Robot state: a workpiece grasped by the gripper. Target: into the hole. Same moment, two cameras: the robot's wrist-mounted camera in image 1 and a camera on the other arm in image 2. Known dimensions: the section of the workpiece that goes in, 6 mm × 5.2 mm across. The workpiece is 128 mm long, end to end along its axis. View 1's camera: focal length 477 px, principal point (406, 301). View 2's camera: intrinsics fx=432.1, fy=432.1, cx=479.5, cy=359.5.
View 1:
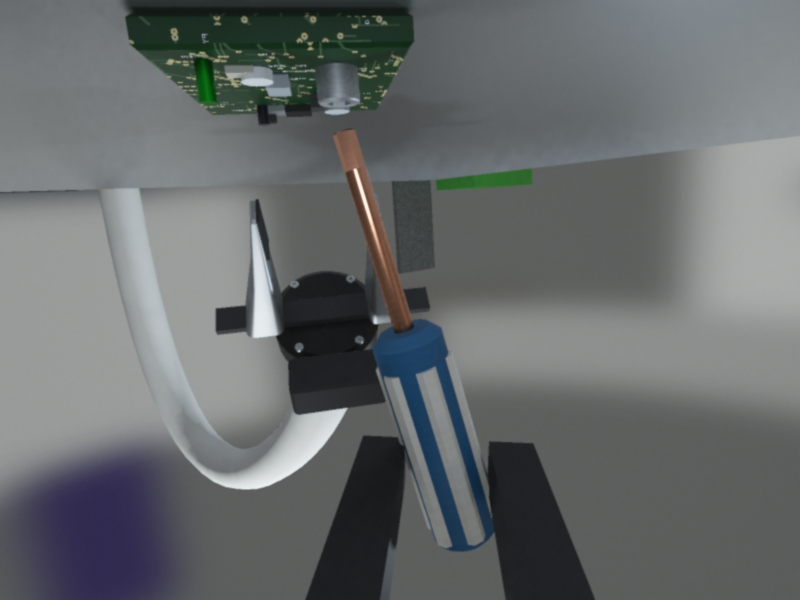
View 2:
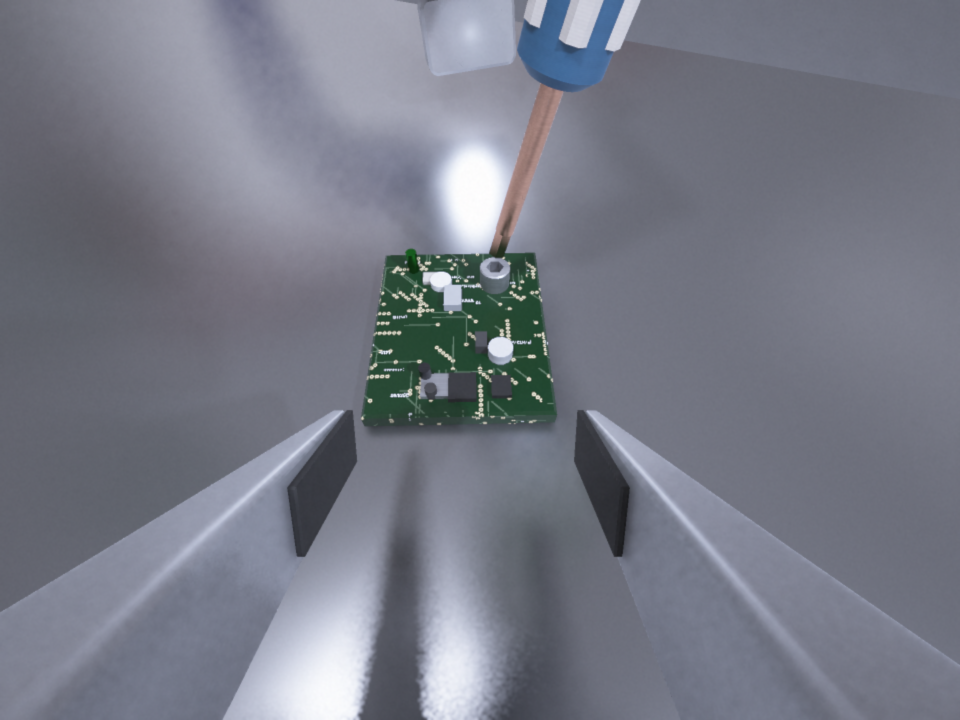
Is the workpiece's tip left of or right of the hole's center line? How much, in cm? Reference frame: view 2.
Right, 0.05 cm

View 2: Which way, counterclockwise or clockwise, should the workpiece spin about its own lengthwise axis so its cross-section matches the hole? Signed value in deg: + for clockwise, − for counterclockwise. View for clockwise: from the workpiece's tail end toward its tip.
13.9

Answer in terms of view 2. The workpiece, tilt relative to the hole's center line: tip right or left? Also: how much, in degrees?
Left, 13.0 degrees
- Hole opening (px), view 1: (339, 103)
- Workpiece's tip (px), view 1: (343, 131)
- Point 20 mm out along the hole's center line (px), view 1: (346, 183)
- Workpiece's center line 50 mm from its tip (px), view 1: (398, 309)
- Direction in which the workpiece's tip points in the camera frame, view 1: [-0.28, -0.93, -0.24]
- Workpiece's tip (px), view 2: (496, 253)
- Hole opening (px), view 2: (494, 267)
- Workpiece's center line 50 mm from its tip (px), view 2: (547, 102)
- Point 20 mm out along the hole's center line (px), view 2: (496, 219)
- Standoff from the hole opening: 0.67 cm
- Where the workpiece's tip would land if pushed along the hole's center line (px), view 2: (496, 268)
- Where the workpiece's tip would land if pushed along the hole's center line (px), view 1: (341, 104)

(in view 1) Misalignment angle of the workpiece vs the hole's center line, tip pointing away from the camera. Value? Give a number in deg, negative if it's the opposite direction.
-1.1

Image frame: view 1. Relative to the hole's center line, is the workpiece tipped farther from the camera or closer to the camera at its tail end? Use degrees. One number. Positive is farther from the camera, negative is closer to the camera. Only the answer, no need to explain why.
1.1
